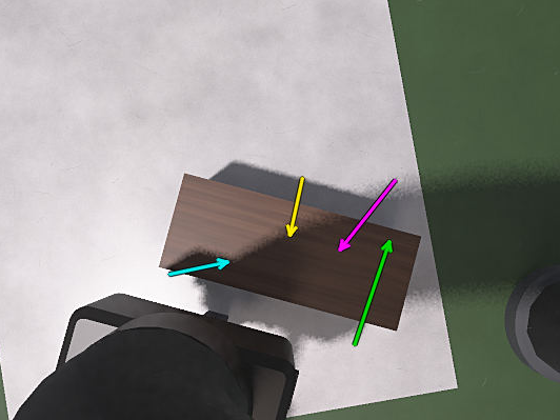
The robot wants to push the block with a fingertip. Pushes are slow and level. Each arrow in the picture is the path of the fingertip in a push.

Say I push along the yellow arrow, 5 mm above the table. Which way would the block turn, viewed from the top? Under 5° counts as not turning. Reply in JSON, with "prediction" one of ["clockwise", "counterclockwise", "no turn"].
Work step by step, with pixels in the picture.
The push goes from (302, 178) to (290, 234).
In the picture, it goes mostly down.
The center of mass is at (288, 249).
The push's line passes through the center of mass.
Pushing down, through the center of mass, slides it with almost no turn.
Answer: {"prediction": "no turn"}
